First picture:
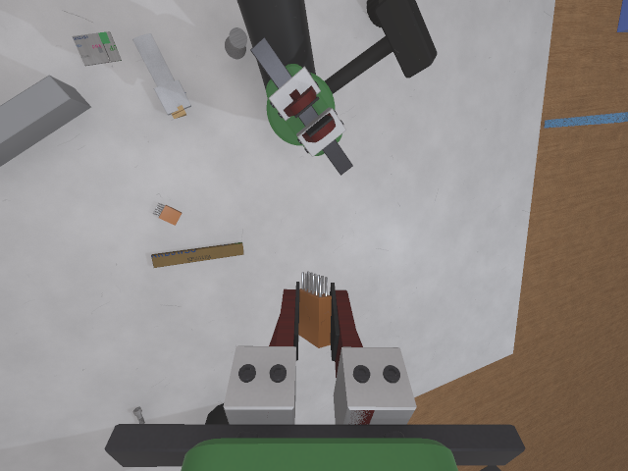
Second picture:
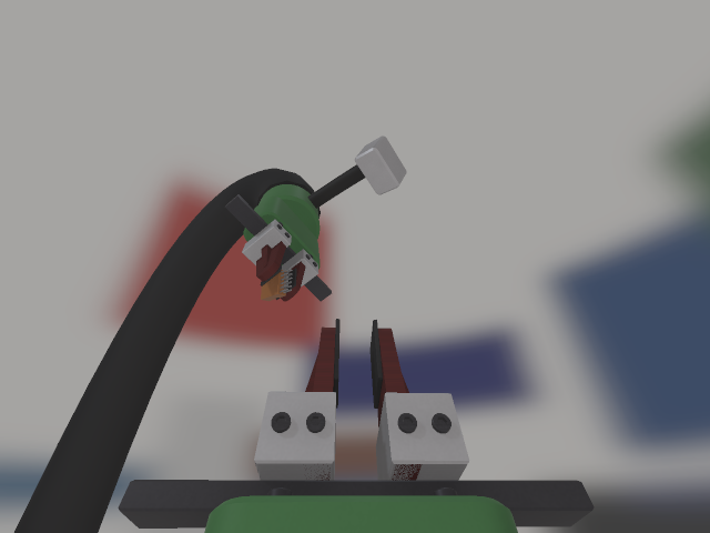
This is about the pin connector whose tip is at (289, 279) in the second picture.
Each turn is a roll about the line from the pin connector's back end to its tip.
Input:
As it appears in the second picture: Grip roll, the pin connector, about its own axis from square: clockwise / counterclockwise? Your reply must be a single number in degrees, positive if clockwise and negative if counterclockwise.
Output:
-31.2
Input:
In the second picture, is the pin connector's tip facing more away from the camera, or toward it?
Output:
toward
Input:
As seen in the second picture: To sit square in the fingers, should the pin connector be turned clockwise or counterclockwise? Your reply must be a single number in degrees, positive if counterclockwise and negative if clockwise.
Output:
-31.2
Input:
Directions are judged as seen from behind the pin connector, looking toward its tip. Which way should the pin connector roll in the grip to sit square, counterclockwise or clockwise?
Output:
counterclockwise
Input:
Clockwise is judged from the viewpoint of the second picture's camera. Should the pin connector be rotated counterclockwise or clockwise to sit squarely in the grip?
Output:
clockwise
